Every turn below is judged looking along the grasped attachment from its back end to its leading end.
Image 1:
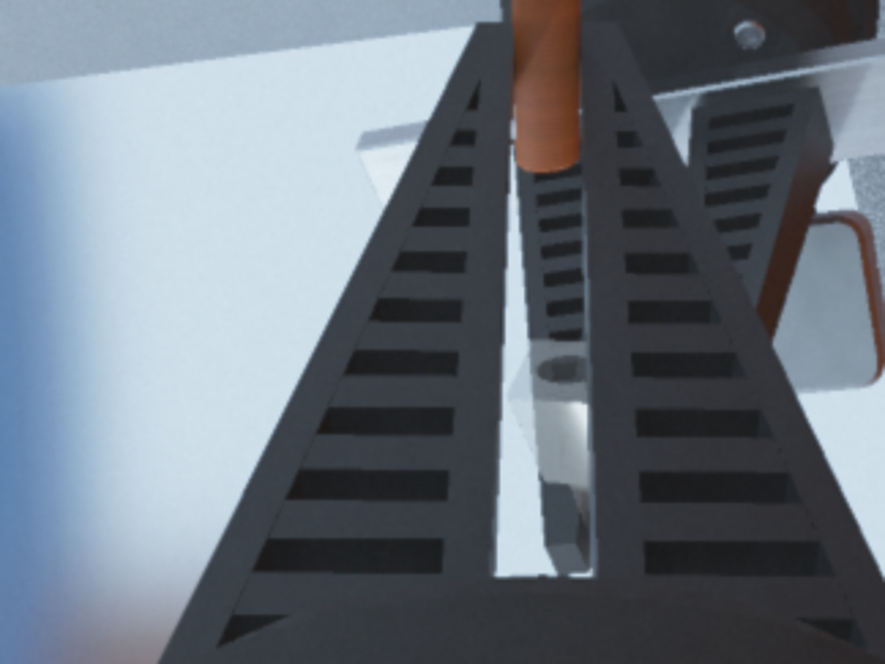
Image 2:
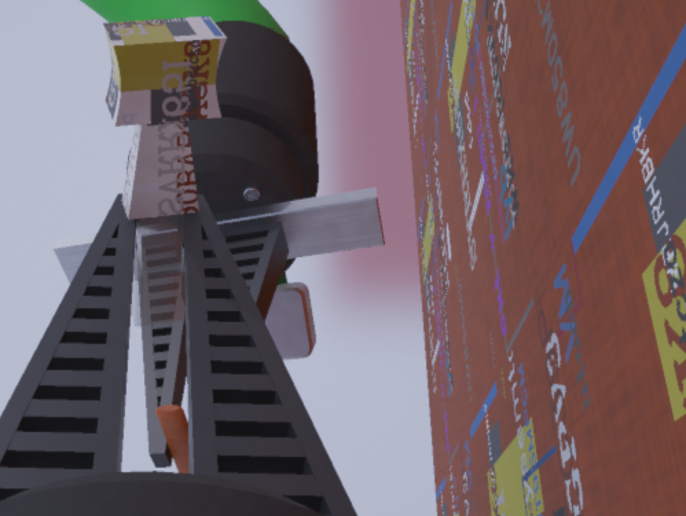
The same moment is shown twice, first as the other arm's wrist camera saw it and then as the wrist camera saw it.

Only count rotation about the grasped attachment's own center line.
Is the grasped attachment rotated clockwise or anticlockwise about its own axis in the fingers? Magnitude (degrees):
Anticlockwise, 13°

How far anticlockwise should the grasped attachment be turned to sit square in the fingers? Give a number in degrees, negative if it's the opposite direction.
-13
